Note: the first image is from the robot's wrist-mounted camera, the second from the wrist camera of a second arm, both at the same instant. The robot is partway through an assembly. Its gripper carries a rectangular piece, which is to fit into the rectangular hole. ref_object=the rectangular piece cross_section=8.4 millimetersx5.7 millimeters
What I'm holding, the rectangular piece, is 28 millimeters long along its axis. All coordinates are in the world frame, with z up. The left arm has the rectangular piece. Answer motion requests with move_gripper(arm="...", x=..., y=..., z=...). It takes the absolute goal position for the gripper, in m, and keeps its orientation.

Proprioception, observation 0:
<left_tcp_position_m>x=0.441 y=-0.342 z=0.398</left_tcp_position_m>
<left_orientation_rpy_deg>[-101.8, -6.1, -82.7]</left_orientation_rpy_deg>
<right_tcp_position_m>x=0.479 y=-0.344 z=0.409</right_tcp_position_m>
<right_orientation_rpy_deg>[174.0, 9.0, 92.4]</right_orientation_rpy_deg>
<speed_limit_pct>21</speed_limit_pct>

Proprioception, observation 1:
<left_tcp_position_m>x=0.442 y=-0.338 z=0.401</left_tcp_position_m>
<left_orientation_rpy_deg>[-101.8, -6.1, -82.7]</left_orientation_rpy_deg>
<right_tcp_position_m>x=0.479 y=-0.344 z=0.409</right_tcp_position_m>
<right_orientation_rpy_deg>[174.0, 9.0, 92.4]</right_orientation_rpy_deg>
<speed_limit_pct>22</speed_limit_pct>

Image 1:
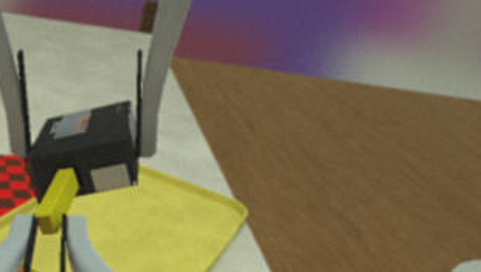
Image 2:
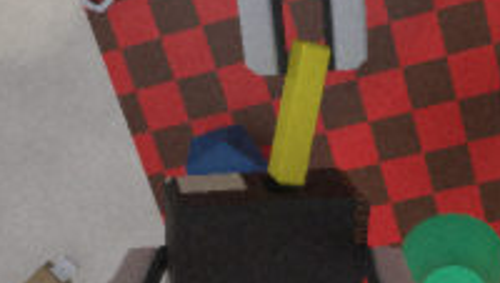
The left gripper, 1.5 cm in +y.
move_gripper(arm="left", x=0.442, y=-0.323, z=0.401)
